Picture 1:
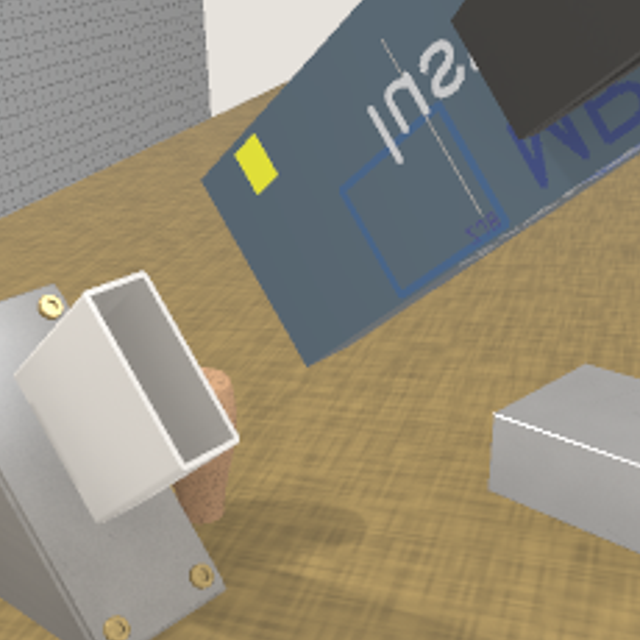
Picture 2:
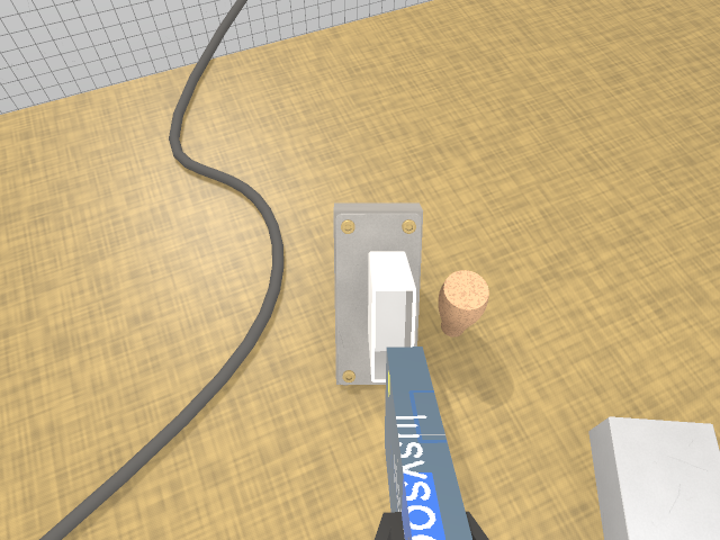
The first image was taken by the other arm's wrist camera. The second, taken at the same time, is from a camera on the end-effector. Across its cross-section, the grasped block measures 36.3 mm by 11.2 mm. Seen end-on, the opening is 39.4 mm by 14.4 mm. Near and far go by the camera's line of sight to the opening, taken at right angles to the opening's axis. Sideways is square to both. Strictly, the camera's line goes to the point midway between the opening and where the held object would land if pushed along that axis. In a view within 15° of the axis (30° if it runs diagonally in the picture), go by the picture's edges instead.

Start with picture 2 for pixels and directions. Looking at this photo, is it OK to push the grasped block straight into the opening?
Yes. It's lined up and straight, so push it straight in.

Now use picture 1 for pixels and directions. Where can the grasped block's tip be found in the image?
(275, 265)

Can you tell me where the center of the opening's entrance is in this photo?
(163, 368)

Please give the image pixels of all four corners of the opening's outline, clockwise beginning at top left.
(90, 295), (143, 276), (234, 438), (184, 464)

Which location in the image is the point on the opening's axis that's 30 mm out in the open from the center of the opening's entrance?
(238, 304)

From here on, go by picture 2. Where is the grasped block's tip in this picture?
(402, 396)

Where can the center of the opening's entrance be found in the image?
(393, 336)

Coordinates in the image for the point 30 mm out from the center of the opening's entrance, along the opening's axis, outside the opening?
(399, 376)

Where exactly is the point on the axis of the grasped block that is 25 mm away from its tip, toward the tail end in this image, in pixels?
(411, 447)

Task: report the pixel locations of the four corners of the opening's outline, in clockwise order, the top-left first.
(375, 290), (413, 290), (409, 379), (374, 379)

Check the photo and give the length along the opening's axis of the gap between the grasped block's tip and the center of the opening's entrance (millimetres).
43.3 mm

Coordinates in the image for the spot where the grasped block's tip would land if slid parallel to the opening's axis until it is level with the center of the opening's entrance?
(392, 334)

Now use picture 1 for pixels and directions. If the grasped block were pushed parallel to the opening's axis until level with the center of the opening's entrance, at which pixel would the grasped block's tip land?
(160, 364)

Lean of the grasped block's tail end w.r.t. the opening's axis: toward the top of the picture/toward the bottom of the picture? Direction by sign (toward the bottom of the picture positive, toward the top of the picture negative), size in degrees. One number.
0
